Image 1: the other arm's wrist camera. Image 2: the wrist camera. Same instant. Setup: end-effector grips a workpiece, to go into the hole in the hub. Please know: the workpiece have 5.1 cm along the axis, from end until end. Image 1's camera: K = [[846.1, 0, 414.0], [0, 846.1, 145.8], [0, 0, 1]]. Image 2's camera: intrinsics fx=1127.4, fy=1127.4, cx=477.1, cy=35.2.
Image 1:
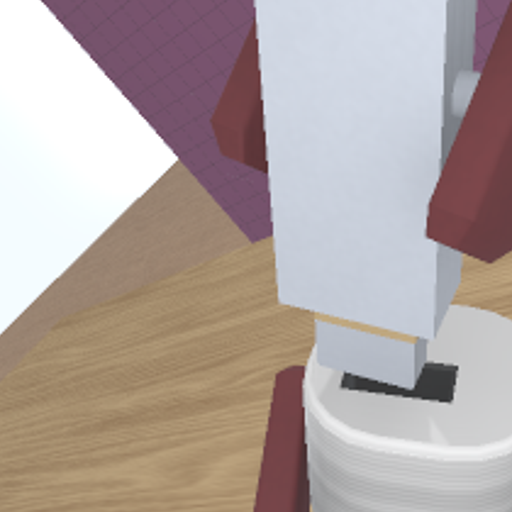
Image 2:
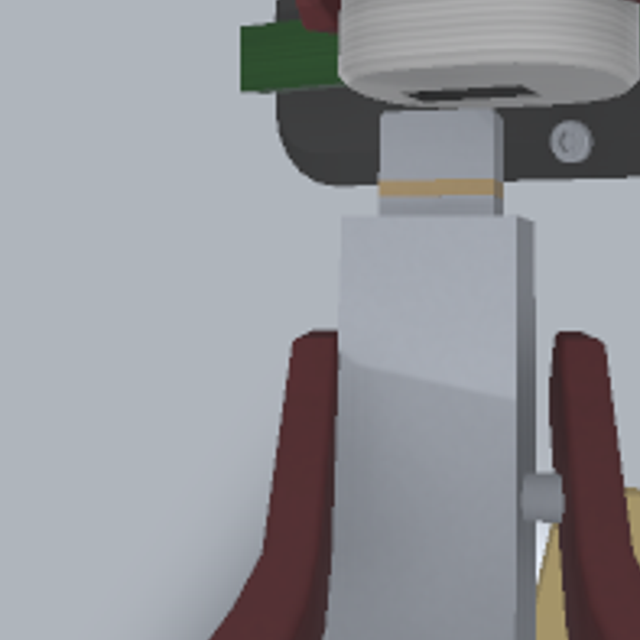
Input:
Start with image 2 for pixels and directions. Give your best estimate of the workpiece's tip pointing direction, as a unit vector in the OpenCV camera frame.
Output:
[0.01, -0.97, 0.23]

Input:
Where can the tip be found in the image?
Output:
(442, 113)

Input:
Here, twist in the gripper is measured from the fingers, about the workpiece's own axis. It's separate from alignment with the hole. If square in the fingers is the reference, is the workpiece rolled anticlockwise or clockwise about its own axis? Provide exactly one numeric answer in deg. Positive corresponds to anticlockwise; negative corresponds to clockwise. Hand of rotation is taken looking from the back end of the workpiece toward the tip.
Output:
15

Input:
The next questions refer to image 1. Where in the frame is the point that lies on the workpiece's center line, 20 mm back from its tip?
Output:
(370, 169)

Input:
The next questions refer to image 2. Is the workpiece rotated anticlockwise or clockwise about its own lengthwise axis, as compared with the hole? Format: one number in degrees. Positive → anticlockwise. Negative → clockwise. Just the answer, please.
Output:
-9

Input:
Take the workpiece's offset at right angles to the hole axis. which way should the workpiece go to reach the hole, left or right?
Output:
right

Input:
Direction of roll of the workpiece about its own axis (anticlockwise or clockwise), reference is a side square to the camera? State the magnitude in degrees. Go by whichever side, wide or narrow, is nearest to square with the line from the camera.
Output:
15 degrees anticlockwise

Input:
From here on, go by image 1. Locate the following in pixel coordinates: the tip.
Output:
(372, 364)

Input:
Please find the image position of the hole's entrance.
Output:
(399, 376)

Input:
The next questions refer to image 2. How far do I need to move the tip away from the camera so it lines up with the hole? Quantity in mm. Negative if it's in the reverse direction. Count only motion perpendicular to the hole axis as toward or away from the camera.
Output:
-1.2

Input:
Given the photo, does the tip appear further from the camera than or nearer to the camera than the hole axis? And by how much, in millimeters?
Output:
1.2 mm further

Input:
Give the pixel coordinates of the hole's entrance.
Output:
(470, 94)

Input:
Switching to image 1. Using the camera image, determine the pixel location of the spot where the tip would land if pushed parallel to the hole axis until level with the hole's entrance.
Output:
(372, 375)

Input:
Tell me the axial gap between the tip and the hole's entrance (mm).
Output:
1.4

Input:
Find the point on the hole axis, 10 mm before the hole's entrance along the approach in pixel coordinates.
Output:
(401, 288)

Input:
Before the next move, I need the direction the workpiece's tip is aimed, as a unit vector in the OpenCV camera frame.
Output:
[-0.02, 0.87, 0.50]

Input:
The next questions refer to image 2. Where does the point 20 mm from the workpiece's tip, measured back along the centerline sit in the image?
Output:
(438, 382)

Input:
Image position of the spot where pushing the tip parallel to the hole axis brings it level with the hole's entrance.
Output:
(442, 96)
